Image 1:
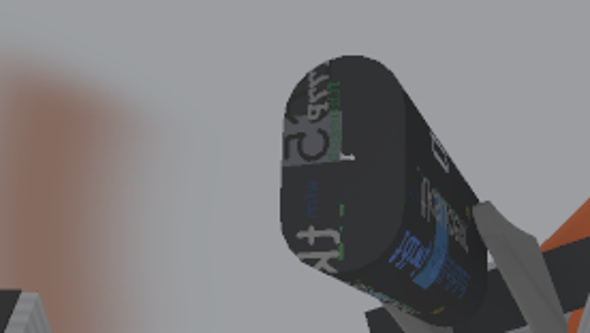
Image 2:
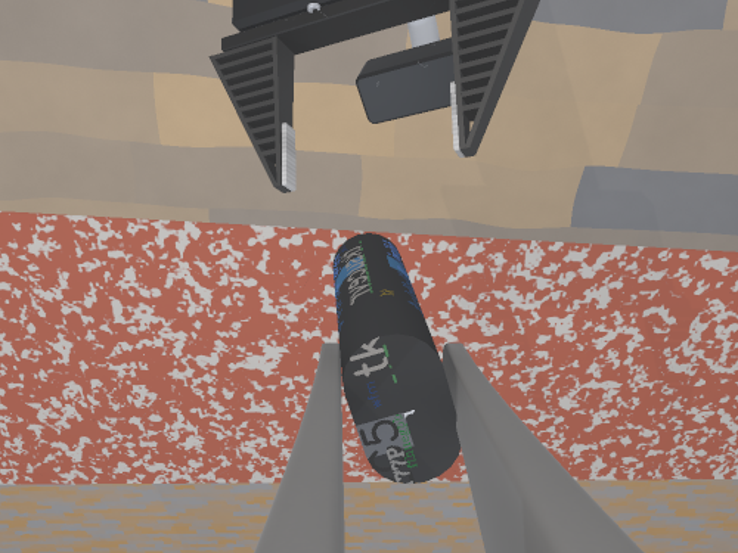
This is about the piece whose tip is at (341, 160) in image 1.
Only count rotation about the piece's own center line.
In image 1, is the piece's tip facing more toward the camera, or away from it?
toward

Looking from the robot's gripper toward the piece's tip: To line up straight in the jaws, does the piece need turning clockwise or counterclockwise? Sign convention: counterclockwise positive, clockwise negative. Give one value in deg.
-17
